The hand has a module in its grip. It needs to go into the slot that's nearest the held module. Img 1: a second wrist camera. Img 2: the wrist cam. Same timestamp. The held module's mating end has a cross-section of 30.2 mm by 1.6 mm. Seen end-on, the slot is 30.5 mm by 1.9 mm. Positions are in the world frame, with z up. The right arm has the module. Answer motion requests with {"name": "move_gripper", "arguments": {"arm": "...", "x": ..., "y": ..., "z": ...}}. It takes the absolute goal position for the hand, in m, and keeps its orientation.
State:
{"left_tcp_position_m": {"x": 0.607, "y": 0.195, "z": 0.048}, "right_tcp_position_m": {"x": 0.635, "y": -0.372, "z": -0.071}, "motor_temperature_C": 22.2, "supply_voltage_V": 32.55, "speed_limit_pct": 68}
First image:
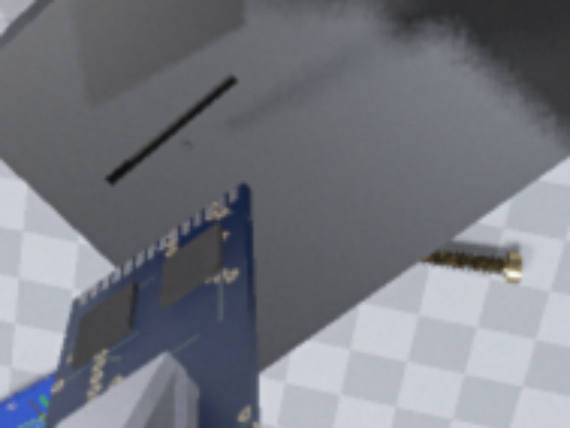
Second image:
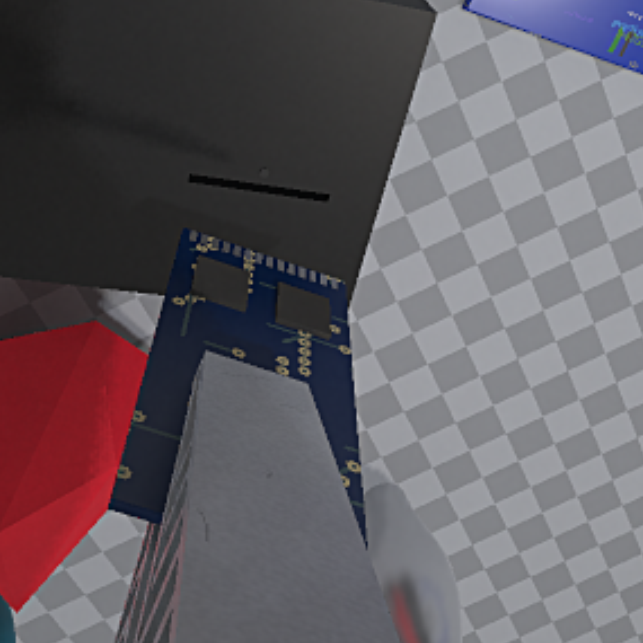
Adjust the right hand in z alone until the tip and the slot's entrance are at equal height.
{"name": "move_gripper", "arguments": {"arm": "right", "x": 0.635, "y": -0.372, "z": -0.105}}
